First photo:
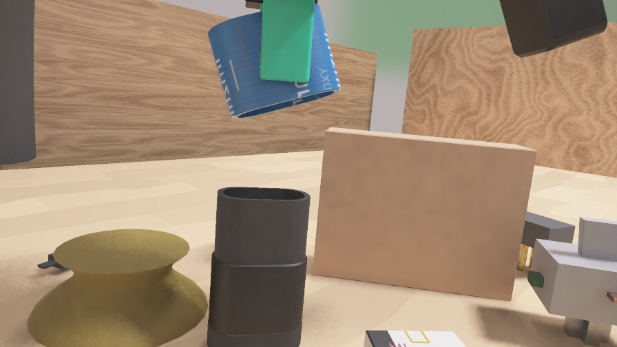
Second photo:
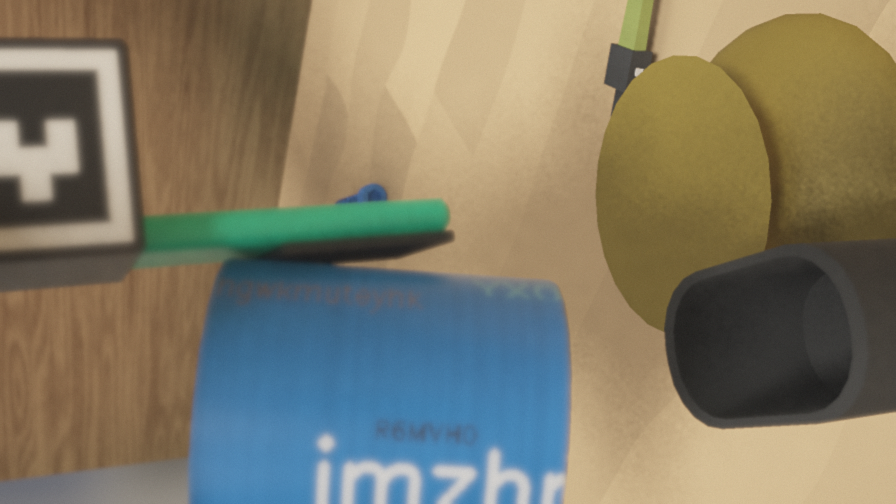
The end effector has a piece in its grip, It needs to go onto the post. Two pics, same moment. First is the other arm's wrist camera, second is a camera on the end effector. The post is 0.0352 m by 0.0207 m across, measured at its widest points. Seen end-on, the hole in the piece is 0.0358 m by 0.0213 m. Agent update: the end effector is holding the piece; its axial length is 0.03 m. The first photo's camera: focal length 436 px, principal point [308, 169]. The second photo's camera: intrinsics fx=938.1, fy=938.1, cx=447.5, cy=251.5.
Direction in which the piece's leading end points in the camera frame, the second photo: [1.00, 0.07, 0.07]
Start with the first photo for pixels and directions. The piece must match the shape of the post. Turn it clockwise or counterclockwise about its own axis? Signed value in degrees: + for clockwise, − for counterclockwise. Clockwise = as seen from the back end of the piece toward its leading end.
-6.5
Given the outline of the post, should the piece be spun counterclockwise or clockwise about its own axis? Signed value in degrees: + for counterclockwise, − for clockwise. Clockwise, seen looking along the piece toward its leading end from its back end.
6.5
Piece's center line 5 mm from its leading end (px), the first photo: [282, 91]
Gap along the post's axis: 34.2 mm
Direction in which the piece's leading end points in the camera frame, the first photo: [0.26, 0.96, 0.06]
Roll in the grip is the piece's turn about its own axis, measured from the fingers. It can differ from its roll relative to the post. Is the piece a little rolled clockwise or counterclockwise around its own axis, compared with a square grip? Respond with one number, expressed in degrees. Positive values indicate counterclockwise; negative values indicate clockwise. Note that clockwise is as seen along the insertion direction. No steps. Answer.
0.9
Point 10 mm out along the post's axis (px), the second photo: [685, 348]
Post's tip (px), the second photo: [751, 341]
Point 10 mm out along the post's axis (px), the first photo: [266, 167]
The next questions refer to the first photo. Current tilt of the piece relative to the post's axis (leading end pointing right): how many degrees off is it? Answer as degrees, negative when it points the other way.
19.3
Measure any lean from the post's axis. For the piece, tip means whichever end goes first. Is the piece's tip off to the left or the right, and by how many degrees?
The right, 19.3°
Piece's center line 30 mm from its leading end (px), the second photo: [232, 395]
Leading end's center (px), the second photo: [529, 413]
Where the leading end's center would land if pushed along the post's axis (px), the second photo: [787, 380]
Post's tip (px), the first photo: [264, 193]
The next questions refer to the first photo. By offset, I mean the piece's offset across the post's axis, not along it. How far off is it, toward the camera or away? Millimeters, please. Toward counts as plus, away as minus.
+4.2 mm
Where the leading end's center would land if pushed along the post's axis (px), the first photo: [279, 197]
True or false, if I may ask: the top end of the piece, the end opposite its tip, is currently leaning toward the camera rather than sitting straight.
False
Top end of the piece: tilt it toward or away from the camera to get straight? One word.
toward
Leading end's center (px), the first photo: [286, 104]
